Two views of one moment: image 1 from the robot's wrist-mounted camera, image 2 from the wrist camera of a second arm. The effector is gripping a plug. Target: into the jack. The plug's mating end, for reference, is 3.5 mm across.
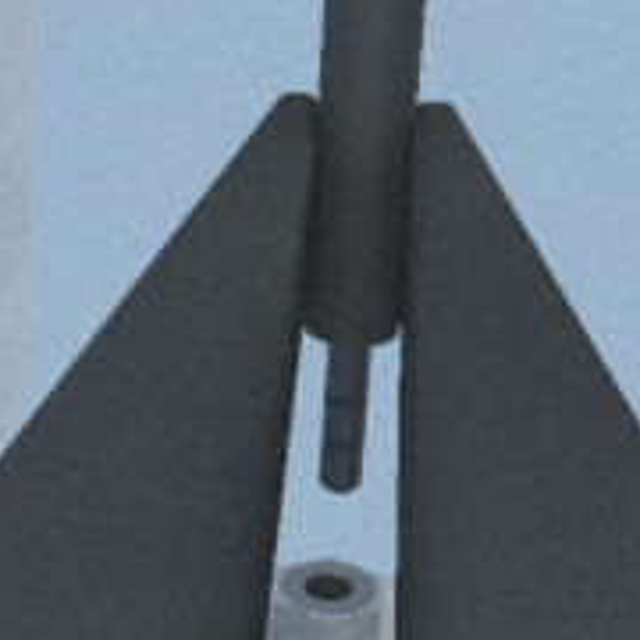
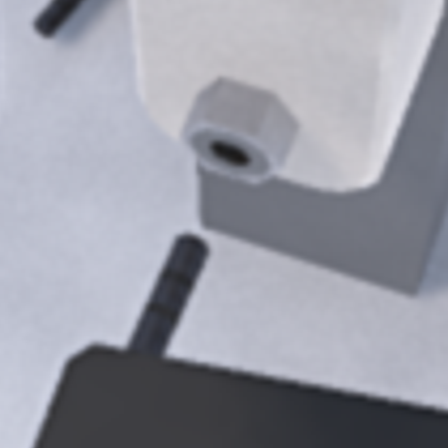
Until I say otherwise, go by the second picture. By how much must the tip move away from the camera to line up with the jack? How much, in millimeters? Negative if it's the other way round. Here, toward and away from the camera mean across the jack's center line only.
+0.3

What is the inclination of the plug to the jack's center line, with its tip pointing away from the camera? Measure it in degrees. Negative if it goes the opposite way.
0
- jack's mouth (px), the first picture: [328, 587]
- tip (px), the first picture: [339, 487]
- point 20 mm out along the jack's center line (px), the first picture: [344, 371]
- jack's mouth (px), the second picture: [230, 153]
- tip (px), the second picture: [195, 240]
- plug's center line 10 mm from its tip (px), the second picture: [152, 334]
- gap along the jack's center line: 9.7 mm
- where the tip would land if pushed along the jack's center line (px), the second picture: [232, 152]
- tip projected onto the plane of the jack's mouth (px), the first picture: [331, 589]
